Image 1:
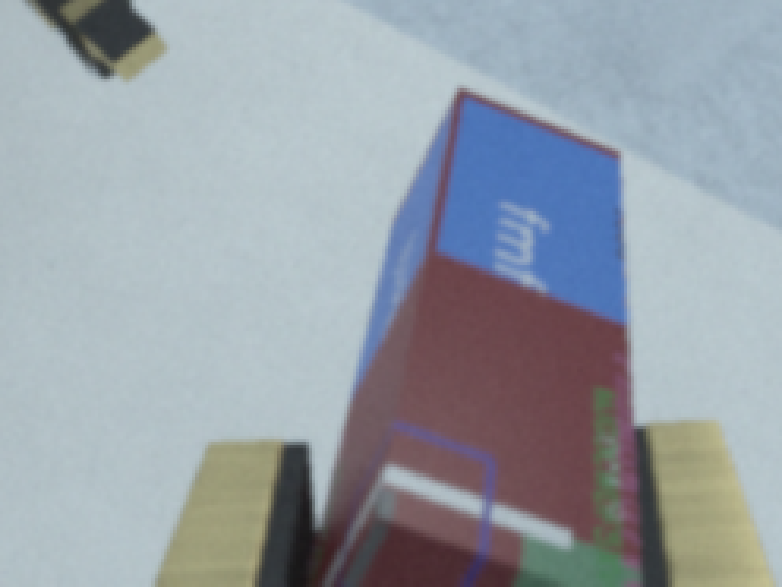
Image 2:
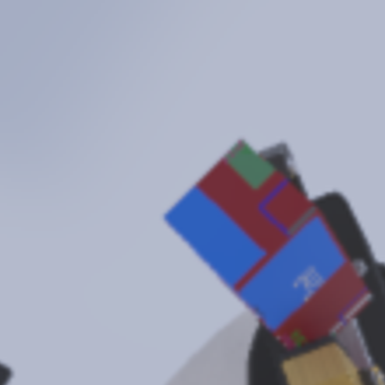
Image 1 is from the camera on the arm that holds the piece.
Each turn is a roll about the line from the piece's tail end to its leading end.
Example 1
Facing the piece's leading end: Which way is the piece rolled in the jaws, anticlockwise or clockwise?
anticlockwise
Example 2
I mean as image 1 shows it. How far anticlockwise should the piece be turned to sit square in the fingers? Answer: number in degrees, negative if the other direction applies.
25
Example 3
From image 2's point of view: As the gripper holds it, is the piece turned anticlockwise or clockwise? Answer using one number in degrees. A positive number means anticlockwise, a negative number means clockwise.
25
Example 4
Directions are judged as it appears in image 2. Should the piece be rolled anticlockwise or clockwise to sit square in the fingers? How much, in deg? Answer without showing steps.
clockwise, 25 degrees
